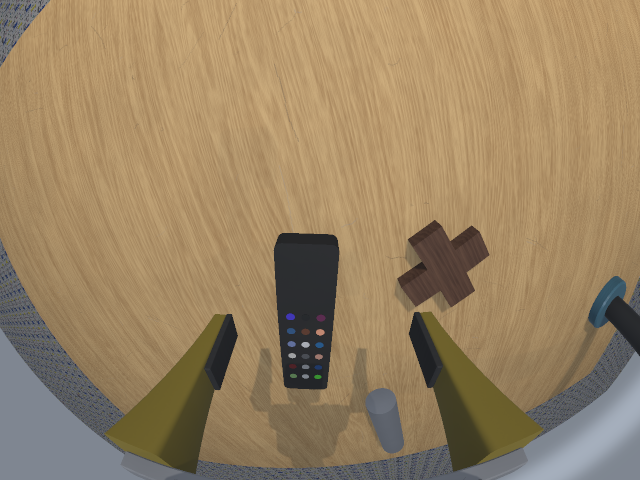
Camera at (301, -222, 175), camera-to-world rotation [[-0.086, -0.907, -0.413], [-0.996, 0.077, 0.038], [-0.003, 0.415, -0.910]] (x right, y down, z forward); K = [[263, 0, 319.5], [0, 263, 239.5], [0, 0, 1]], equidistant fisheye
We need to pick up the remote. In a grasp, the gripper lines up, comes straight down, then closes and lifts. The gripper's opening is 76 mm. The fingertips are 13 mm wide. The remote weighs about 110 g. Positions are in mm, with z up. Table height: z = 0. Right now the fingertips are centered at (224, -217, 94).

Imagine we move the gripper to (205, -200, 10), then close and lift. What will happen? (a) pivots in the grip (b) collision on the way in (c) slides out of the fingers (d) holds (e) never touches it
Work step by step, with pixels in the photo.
Open fingertips: (251, 267) and (353, 266)
Their height above the table: 10 mm
Way in: clear.
The fingers overlap it by 8 mm from their tips.
Width at the pads: 44 mm
Once gripped, the pads press on it head-on.
Weight: about 110 g
Center of mass: (306, 327), 62 mm horizontally from the middle of where it's gripped
The pads can hold that.
Answer: d

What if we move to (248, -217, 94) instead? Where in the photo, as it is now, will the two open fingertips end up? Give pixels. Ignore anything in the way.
(220, 279) and (417, 277)

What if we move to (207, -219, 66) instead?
(260, 312) and (397, 310)

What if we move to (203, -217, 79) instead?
(253, 333) and (398, 332)

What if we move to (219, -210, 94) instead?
(224, 332) and (394, 332)
